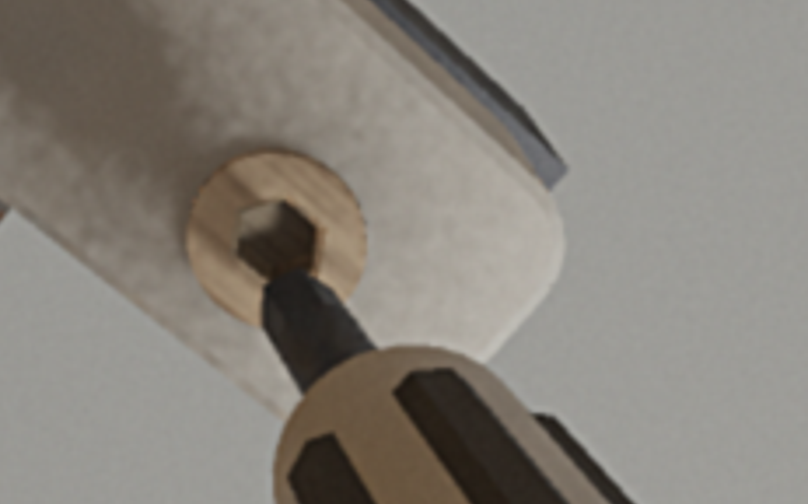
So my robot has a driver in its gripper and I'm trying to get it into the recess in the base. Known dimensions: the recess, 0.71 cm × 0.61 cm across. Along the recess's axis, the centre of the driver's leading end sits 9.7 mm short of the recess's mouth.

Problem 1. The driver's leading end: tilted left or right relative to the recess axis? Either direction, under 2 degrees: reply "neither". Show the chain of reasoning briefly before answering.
Leading end at [295, 305]
30 mm back along its center line: [385, 441]
If it were straight, that would be at [294, 423]
The difference has a component of 89.2 px right
At about 16.4 px/mm, that's 89.2 / 16.4 = 5.4 mm
Its back end leans asin(5.4 / 30) = 10° that way, so its leading end points left
=> left
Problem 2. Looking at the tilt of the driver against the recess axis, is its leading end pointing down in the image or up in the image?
up
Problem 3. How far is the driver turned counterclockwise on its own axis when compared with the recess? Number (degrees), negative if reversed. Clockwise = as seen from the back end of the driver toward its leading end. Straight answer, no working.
6
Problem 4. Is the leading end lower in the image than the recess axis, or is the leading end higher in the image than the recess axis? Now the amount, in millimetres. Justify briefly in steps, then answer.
Leading end at [295, 305], recess at [277, 243]
Gap along the axis ≈ 9.7 mm
Pushed straight in, it lands at [295, 276]
Its miss has a component of 33.0 px down in the image
Scale that way ≈ 12.47 px/mm
Offset = 33.0 / 12.47 = 2.6 mm
=> lower, 2.6 mm
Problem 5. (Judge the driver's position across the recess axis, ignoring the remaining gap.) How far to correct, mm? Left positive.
1.2 mm
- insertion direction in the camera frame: [-0.18, -0.40, 0.90]
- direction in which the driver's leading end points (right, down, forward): [-0.36, -0.43, 0.83]
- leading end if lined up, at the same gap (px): [276, 271]
